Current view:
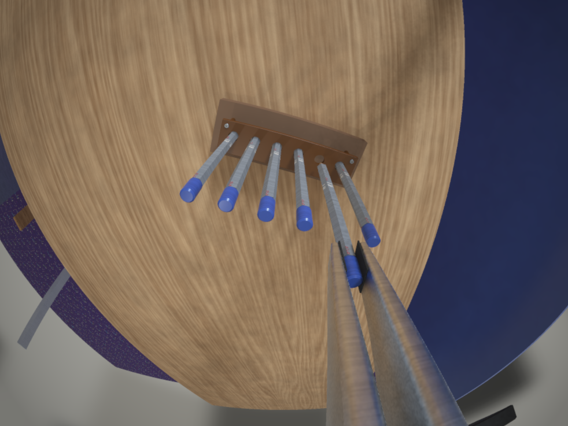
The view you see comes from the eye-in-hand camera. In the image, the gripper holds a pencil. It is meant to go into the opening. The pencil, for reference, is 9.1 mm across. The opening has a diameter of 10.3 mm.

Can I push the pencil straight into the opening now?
Yes. It's lined up and straight, so push it straight in.

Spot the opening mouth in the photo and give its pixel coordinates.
[319, 159]

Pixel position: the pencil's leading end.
[320, 162]

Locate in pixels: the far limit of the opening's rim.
[320, 164]

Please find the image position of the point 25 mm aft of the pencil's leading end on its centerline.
[323, 172]

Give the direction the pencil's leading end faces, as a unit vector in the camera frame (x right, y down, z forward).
[0.00, -0.56, 0.83]

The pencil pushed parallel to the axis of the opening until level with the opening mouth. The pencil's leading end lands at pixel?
[319, 159]
